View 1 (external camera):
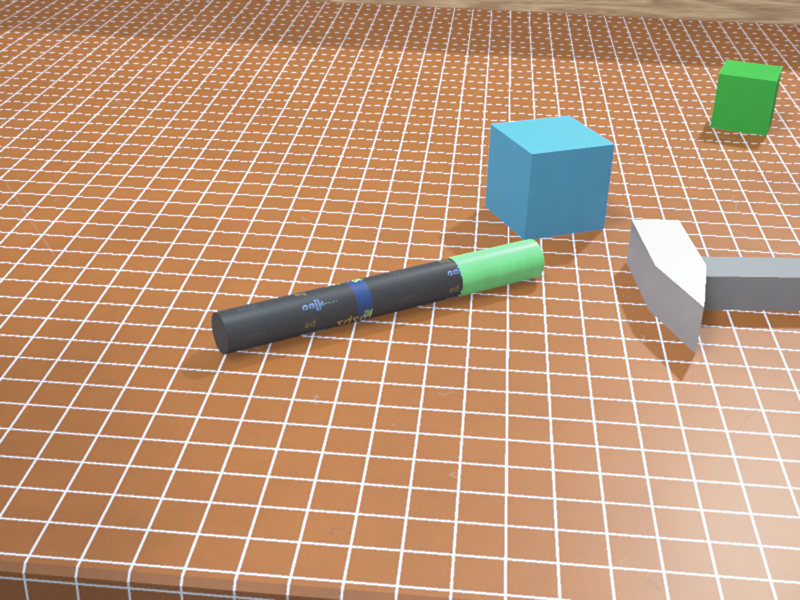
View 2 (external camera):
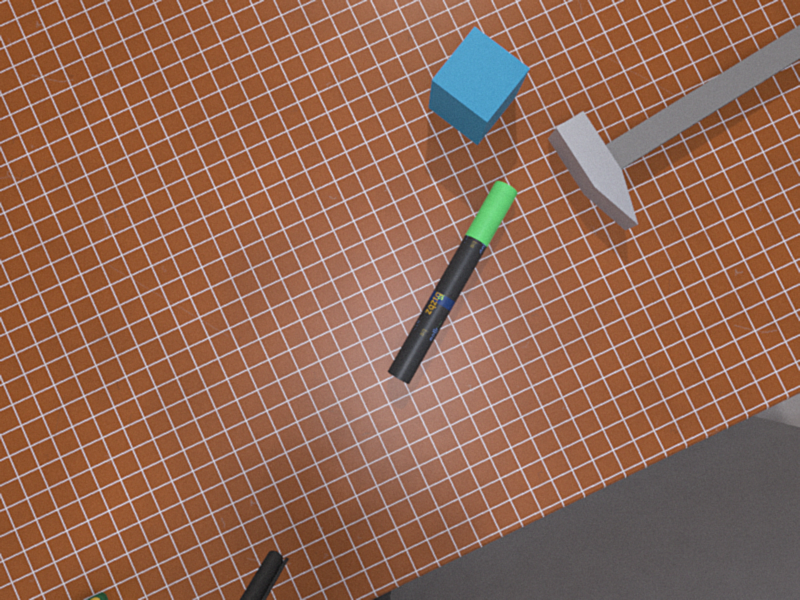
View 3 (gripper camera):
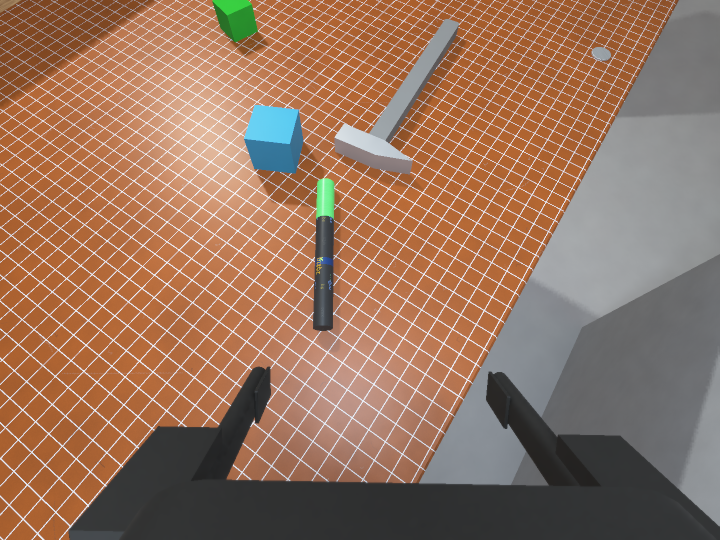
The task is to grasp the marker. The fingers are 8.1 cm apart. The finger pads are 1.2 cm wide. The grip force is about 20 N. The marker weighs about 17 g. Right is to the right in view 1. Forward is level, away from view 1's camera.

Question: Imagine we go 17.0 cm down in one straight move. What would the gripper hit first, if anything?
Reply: The table
